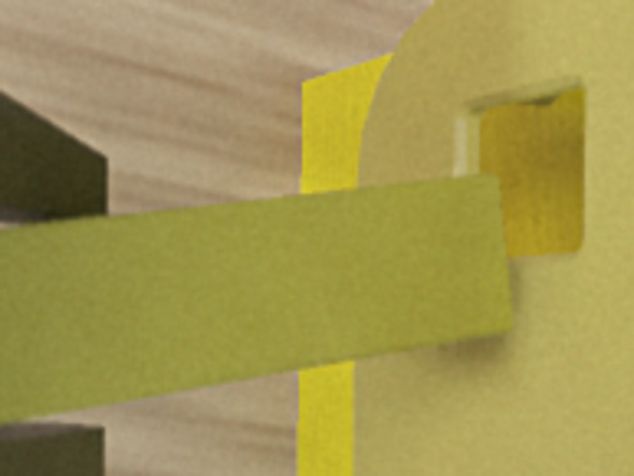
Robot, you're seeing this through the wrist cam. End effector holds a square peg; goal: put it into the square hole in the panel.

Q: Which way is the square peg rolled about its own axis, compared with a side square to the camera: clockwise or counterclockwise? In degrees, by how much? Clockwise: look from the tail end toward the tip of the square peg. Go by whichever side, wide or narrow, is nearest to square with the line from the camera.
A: clockwise, 3 degrees

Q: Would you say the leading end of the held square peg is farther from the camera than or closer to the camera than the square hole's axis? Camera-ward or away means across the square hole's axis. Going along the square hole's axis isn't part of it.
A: farther

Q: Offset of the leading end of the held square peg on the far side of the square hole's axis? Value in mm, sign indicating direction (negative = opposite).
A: 3
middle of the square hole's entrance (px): [514, 176]
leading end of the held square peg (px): [456, 255]
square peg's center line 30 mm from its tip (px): [133, 302]
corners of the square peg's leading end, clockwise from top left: [403, 193], [499, 179], [513, 324], [417, 323]
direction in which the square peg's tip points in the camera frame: [0.91, -0.14, 0.38]
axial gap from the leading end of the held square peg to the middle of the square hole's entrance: 3 mm
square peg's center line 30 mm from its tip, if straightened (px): [129, 242]
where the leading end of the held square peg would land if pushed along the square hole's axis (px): [482, 256]
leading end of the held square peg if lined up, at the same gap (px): [488, 174]
